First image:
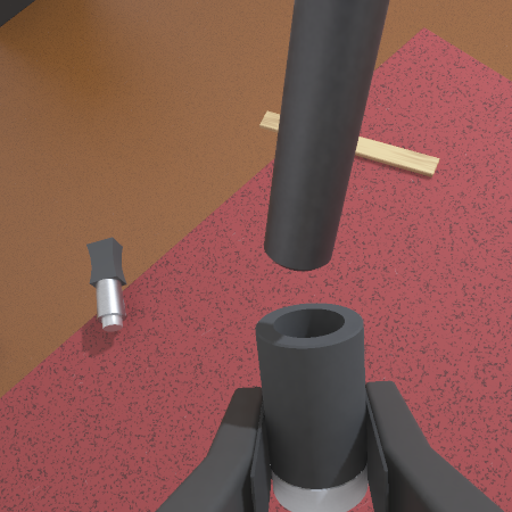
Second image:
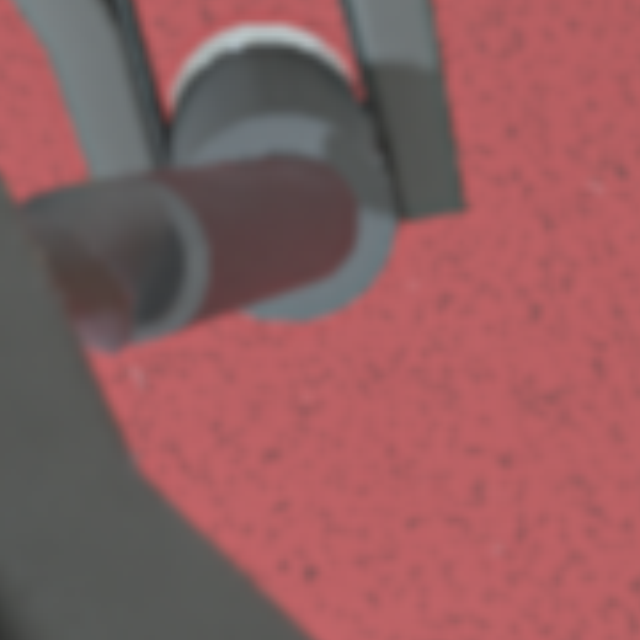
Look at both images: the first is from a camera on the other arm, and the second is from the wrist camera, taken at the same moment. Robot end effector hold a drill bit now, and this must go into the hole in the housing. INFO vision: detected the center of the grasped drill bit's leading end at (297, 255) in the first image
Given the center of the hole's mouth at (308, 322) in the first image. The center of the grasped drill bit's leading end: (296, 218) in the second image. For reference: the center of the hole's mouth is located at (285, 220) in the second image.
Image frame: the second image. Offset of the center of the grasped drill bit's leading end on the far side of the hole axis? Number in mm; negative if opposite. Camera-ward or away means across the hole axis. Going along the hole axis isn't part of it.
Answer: -5.2
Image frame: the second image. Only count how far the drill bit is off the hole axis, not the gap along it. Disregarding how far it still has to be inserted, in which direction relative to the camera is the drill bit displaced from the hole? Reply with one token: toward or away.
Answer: toward
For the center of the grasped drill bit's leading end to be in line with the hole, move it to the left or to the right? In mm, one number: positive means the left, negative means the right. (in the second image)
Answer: 1.1
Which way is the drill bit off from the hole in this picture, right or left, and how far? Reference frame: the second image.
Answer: Right, 1.1 mm
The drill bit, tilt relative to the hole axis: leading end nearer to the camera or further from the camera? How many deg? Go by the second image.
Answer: further, 17 deg
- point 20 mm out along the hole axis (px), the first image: (302, 228)
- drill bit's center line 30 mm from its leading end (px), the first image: (325, 91)
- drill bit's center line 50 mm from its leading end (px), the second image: (154, 253)
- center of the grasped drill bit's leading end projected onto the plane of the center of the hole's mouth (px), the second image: (286, 171)
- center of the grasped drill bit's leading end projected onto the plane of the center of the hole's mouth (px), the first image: (302, 333)
